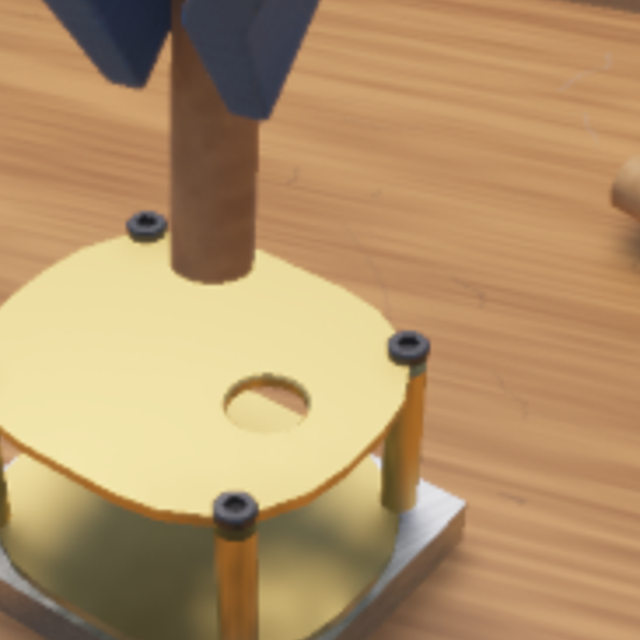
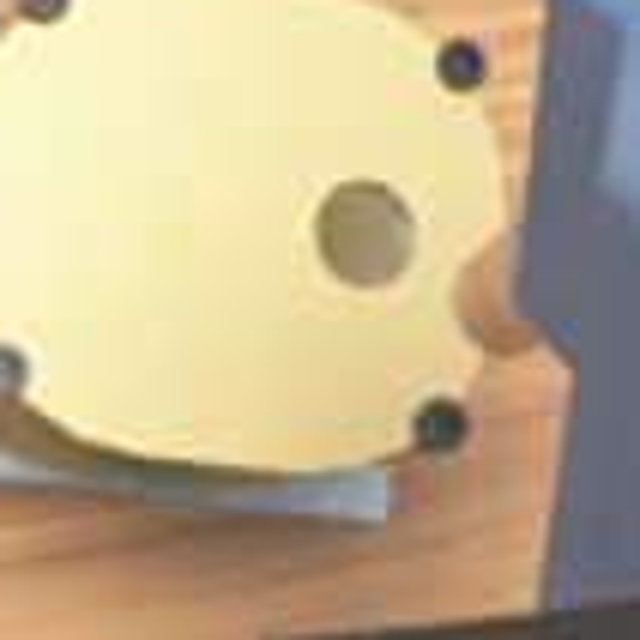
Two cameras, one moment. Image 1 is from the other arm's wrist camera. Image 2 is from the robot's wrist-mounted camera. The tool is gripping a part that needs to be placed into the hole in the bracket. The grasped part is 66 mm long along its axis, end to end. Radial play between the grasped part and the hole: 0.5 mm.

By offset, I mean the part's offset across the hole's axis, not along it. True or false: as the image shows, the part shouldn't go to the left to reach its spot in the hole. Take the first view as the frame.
True
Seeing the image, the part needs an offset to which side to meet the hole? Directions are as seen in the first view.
The right
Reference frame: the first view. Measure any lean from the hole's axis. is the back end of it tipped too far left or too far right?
right
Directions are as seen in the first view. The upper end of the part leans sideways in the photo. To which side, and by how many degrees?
Right, 3°
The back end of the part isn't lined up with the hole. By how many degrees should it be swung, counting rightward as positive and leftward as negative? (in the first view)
-3°
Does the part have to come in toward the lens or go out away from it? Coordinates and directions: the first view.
out
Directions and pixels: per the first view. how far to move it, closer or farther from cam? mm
farther, 9 mm
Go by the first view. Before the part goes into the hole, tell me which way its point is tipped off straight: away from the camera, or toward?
Toward
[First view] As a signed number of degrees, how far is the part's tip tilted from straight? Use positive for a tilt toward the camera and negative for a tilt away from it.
+9°
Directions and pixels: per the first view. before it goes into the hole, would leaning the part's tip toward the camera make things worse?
yes
